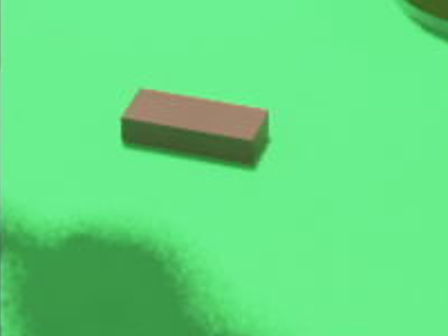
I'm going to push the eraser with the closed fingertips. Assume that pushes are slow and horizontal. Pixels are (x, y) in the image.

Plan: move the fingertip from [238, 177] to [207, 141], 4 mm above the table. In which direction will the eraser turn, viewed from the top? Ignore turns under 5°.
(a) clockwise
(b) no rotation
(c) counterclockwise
c
